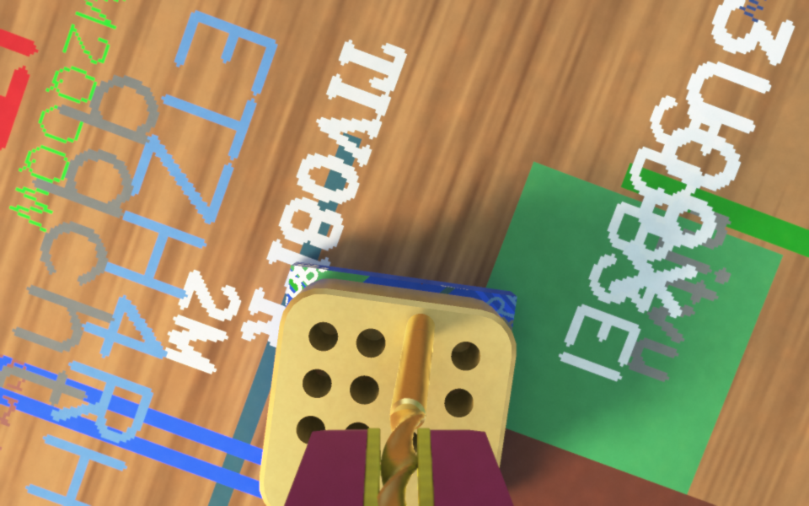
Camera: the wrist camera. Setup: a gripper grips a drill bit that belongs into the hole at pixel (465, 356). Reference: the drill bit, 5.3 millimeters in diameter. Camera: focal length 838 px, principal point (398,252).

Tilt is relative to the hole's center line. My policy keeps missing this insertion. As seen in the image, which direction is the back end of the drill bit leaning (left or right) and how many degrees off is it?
Left, 5 degrees

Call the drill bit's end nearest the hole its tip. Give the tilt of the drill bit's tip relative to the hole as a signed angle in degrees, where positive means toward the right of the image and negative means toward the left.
+5°

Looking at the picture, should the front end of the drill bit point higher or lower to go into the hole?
lower

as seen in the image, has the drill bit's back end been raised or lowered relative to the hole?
it's been lowered.

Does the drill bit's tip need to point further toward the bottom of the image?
Yes

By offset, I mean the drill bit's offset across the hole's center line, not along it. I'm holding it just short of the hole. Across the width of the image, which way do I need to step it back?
To the right.

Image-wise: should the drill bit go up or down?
Down
